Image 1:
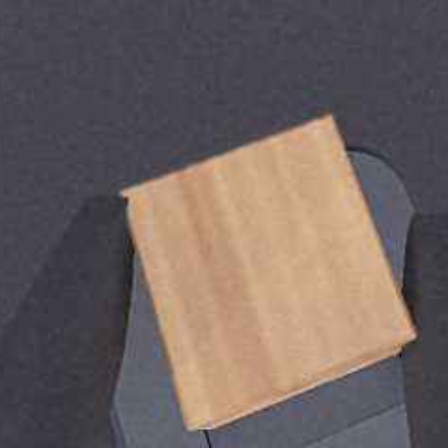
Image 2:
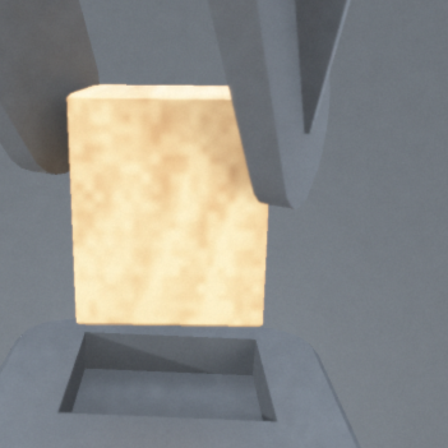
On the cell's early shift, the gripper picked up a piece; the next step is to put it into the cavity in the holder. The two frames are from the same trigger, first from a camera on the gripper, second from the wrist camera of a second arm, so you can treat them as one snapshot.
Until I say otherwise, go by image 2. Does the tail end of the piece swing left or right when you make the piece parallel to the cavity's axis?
Right
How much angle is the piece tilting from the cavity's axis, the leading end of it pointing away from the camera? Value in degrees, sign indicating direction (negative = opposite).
0
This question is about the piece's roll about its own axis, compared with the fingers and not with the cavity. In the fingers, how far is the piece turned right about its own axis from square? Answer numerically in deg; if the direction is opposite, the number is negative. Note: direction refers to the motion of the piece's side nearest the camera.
+23
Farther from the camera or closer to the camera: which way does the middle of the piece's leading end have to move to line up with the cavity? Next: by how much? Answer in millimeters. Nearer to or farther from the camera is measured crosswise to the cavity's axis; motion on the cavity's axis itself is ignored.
Closer, 3.1 mm
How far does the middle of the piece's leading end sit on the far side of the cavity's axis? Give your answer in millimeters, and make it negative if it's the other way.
+3.1
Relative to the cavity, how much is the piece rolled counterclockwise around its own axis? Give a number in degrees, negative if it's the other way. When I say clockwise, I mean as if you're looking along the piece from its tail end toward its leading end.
-1
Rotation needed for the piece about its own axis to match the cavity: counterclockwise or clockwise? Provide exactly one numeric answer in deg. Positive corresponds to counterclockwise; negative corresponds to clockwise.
+1
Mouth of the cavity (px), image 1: (284, 330)
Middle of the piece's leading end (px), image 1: (273, 292)
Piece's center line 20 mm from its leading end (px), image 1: (265, 267)
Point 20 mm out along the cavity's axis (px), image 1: (286, 309)
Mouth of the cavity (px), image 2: (169, 371)
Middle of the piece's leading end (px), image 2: (171, 296)
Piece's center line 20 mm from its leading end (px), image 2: (172, 124)
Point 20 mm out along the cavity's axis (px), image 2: (177, 204)
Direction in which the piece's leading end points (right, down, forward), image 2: [-0.01, 0.95, 0.32]
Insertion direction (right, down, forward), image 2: [-0.05, 0.95, 0.32]
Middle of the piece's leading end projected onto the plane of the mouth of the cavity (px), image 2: (169, 360)
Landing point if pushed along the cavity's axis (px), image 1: (273, 302)
